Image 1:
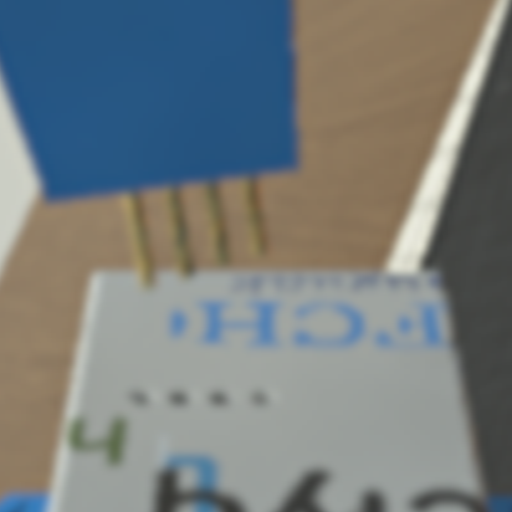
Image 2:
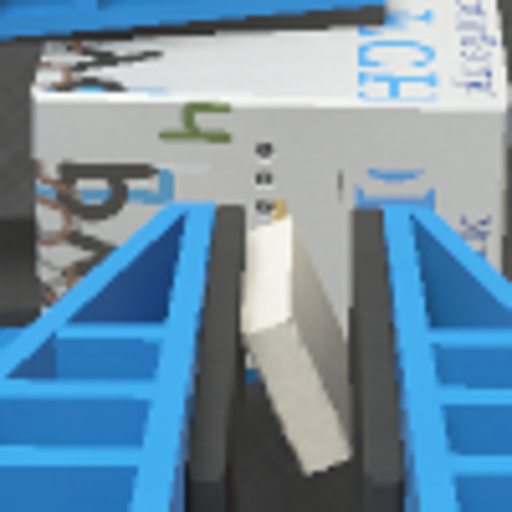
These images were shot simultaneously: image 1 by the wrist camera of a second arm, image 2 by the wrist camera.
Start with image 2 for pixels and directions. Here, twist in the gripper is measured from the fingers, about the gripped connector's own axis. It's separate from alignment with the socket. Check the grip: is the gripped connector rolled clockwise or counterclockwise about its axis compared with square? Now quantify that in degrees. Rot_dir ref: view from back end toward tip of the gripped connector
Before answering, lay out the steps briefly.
Across its tip, its midline runs from x=293, y=251 to x=305, y=246
Square in the fingers, that would run from x=292, y=248 to x=306, y=248
So it's rolled about 23° counterclockwise
So: 23° counterclockwise

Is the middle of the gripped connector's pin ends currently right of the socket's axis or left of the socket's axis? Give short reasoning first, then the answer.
Tip at x=299, y=248, socket at x=264, y=194
Gap along the axis ≈ 7.5 mm
Pushed straight in, it lands at x=302, y=196
Its miss has a component of 37.7 px right
Scale that way ≈ 12.7 px/mm
Offset = 37.7 / 12.7 = 3.0 mm
So: Right

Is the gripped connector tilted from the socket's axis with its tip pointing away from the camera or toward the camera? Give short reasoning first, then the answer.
If it were straight, the gripped connector would be seen about 33° from end-on
It's seen about 24° from end-on
Its back end leans 33 - 24 = 9° toward the camera, so its tip points away from the camera
So: Away

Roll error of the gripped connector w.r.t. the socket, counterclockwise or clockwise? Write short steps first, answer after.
Across its tip, its midline runs from x=293, y=251 to x=305, y=246
Matched to the socket, that would run from x=292, y=248 to x=306, y=248
So it's rolled about 23° counterclockwise
So: Counterclockwise
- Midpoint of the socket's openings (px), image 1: x=202, y=397
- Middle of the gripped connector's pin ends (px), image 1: x=205, y=269
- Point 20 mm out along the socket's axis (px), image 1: x=199, y=100
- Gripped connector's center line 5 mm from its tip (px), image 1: x=192, y=196
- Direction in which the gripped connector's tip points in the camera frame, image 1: [0.15, 0.94, 0.31]
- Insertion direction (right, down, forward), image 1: [0.01, 0.94, 0.34]
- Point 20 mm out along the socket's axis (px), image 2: x=251, y=344
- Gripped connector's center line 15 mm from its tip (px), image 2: x=298, y=340
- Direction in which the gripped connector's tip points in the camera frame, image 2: [0.02, -0.23, 0.97]
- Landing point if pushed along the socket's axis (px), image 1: x=206, y=375
